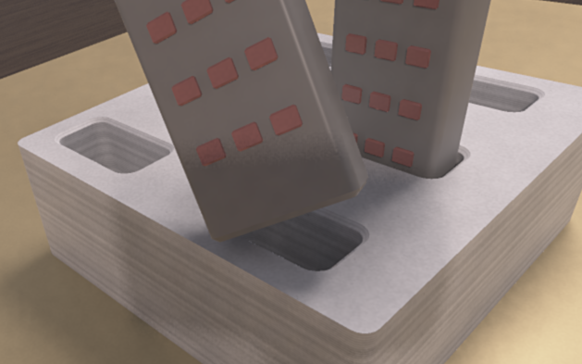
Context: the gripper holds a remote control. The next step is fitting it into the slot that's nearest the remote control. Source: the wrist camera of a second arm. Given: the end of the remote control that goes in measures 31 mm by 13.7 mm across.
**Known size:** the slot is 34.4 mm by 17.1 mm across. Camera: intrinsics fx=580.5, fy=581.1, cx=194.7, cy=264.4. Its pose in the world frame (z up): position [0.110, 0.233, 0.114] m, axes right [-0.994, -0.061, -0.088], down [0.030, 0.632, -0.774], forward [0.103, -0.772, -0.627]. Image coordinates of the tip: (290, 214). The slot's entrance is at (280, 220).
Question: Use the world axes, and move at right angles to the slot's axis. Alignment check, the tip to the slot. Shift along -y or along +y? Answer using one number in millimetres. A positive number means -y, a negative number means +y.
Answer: 10
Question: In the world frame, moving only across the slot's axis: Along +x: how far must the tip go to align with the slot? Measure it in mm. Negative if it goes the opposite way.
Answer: 1
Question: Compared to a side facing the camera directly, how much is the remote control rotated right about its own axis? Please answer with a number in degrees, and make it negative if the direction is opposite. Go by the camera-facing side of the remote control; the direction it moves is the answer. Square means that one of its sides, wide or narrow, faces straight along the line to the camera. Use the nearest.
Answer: -18
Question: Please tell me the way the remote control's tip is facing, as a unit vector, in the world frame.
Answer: [-0.33, 0.44, -0.83]
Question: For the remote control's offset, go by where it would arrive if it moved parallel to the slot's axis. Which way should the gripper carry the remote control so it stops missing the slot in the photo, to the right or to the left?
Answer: It should carry it to the left.
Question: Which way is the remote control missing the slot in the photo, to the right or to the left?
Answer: It's missing it to the right.
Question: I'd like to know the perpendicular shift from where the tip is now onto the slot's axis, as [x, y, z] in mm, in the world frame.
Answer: [1.5, -9.6, 0.0]
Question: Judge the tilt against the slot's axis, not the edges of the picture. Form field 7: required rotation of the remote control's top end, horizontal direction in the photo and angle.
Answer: Right, 21°
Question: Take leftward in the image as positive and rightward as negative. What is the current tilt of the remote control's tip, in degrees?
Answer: -21°
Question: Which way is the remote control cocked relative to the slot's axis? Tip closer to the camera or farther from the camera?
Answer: Closer
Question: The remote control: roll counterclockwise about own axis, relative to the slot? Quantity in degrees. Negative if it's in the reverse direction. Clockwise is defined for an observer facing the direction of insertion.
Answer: 28
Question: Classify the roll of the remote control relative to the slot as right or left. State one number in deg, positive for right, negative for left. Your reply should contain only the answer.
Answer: 28
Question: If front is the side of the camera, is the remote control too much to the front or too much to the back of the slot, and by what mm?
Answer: Too much to the front, 10 mm.
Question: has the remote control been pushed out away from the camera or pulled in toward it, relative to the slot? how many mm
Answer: pulled in toward the camera, 10 mm
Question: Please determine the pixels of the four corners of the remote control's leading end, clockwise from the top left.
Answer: (218, 242), (237, 228), (365, 184), (356, 196)
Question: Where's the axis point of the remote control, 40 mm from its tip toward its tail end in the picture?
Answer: (214, 15)
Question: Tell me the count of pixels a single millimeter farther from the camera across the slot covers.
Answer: 2.6
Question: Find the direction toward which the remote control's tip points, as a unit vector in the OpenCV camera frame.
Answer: [0.38, 0.91, 0.15]
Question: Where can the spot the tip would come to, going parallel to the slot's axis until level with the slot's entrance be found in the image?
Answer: (289, 247)
